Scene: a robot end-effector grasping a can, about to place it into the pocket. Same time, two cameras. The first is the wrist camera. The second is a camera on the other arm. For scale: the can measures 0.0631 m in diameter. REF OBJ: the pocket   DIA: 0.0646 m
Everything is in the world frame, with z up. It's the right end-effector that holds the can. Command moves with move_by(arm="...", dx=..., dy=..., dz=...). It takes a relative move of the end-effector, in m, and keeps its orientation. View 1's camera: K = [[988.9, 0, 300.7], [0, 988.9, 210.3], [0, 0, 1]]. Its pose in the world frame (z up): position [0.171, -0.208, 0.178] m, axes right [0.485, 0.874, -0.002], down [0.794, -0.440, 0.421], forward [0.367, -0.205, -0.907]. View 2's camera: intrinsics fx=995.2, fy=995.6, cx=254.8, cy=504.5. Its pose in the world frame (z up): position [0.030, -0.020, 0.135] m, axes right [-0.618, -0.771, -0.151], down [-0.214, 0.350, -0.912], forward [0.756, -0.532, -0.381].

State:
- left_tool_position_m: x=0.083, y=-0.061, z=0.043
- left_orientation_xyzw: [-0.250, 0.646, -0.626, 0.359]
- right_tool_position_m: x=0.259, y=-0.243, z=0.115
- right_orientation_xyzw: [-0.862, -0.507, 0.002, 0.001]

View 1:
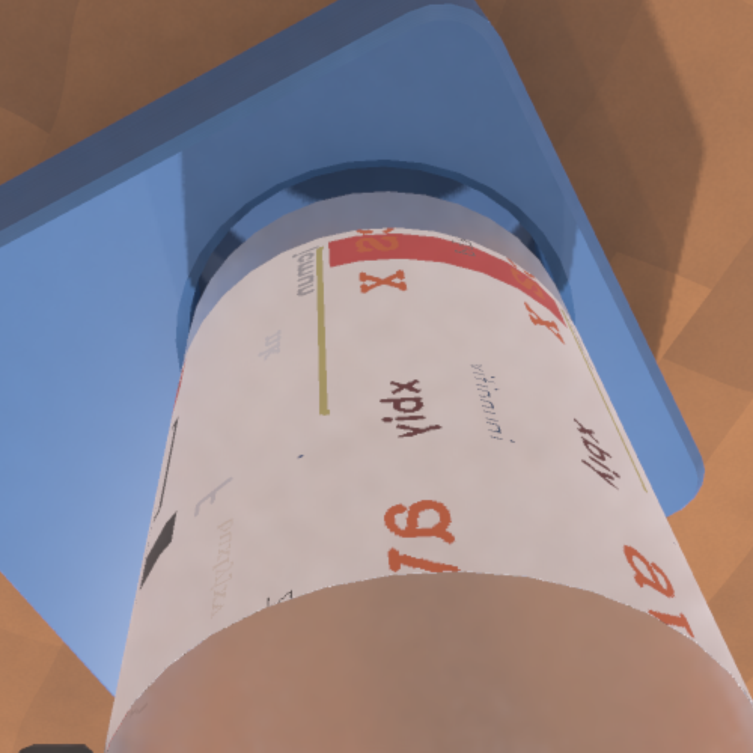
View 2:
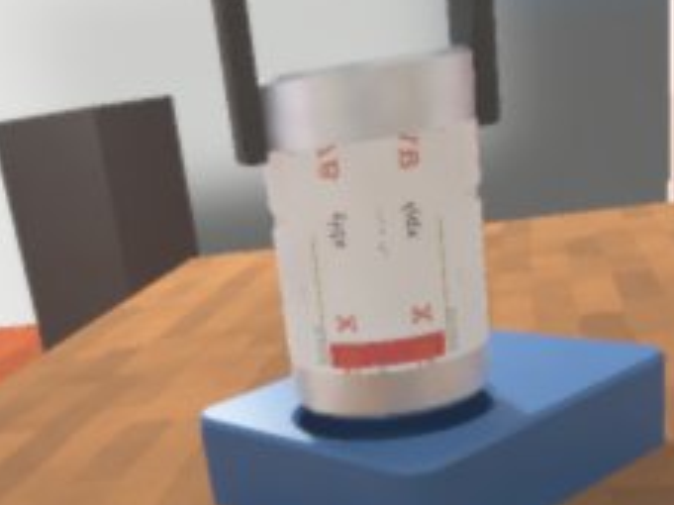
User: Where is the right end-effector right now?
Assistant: x=0.259, y=-0.243, z=0.115

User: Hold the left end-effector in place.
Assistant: move_by(arm="left", dx=0.000, dy=0.000, dz=0.000)
